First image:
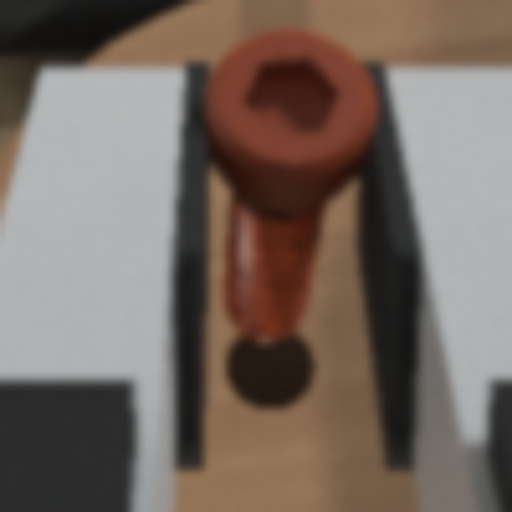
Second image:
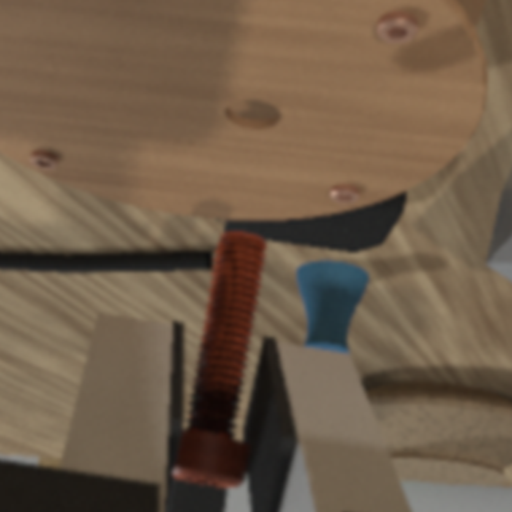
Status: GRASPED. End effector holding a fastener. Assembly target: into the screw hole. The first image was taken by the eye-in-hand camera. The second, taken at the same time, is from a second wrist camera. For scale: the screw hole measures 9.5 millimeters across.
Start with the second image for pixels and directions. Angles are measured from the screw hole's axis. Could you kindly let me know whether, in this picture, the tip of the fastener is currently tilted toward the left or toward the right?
The tip is tilted toward the right.

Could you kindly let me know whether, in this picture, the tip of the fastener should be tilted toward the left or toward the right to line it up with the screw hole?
The tip should be tilted toward the left.

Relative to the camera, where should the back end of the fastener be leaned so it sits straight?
Toward the camera

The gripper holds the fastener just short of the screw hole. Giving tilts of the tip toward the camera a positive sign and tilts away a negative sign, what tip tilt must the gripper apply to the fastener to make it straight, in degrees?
-4°

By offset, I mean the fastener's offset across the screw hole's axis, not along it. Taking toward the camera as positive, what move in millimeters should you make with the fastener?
-1 mm

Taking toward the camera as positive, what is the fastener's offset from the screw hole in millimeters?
1 mm
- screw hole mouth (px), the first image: (270, 364)
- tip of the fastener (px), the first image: (265, 300)
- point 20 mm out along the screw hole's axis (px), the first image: (273, 300)
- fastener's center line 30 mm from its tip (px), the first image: (285, 145)
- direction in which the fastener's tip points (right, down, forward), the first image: [-0.04, 0.57, 0.82]
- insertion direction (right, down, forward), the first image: [0.00, 0.51, 0.86]
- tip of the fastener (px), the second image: (243, 240)
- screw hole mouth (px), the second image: (253, 114)
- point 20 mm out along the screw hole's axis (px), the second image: (239, 222)
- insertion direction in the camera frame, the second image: [0.14, -0.92, 0.36]
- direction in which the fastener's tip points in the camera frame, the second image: [0.18, -0.94, 0.29]
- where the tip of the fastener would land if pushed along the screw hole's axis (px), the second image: (259, 111)
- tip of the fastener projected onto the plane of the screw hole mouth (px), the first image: (262, 376)

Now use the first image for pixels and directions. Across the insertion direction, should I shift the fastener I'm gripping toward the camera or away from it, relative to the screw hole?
I should shift it away from the camera.
